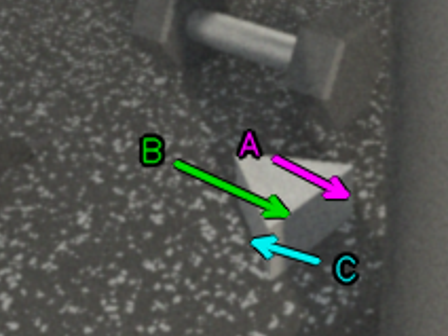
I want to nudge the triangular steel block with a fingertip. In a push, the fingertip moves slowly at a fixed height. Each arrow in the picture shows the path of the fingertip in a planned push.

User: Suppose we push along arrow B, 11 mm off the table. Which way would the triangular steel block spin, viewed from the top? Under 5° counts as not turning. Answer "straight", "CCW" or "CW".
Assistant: CW
